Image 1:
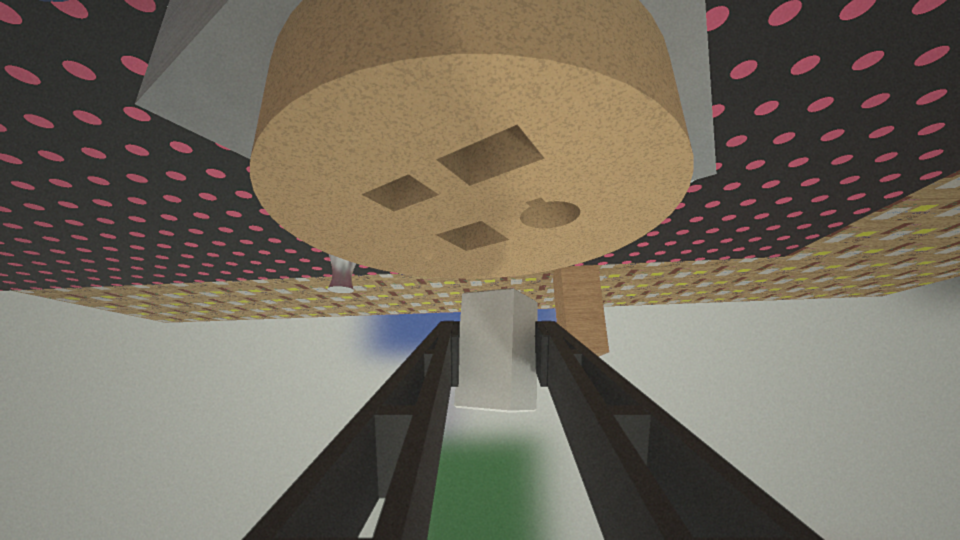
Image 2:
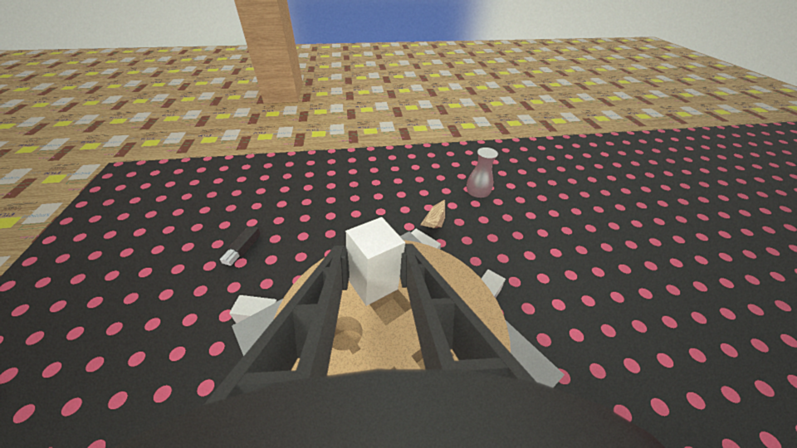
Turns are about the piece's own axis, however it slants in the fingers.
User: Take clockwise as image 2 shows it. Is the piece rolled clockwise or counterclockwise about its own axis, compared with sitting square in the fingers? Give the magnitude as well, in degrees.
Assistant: 31 degrees counterclockwise
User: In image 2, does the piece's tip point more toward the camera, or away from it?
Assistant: Away
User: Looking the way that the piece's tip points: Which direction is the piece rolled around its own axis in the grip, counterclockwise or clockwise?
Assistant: Counterclockwise
